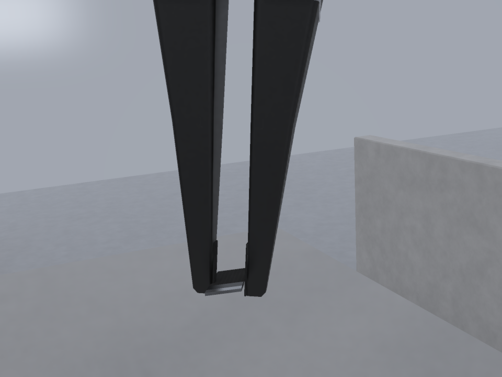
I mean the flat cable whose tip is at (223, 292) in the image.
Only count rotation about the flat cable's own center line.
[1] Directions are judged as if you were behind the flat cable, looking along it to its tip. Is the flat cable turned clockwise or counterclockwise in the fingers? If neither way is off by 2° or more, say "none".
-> clockwise
